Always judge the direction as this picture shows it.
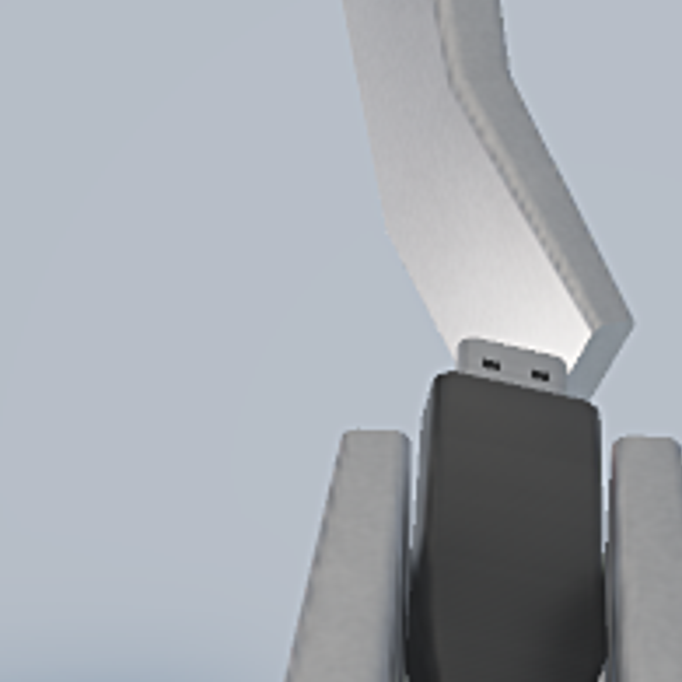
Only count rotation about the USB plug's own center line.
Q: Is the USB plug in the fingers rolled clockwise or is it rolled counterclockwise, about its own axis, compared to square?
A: Clockwise

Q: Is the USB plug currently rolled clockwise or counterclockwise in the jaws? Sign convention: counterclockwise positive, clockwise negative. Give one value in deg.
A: -13
